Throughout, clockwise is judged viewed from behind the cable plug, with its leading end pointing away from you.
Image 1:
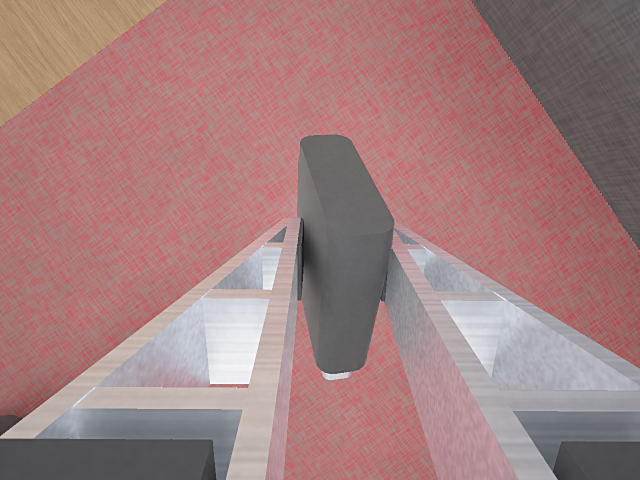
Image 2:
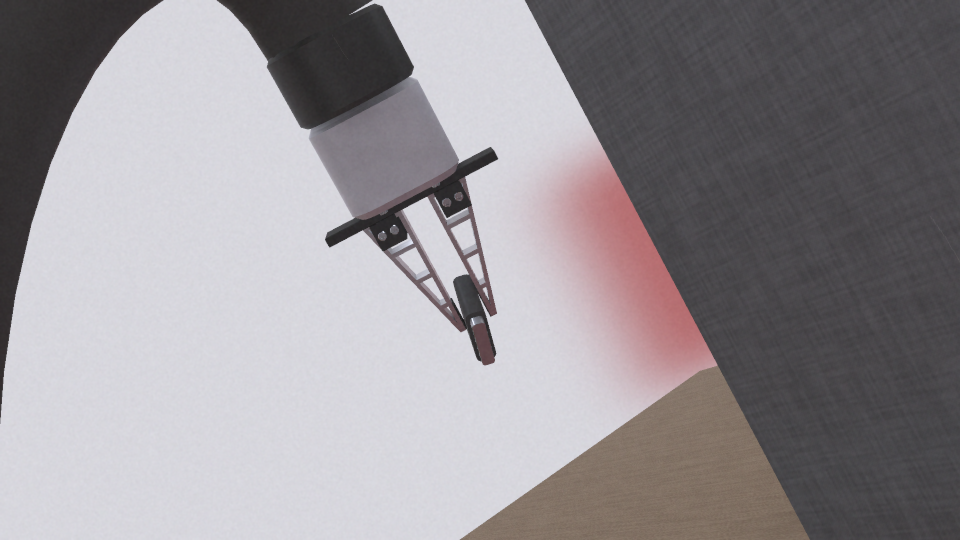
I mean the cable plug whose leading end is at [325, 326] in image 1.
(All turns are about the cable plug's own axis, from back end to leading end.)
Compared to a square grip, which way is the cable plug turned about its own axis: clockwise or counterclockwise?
Counterclockwise
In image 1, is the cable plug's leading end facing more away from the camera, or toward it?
Away
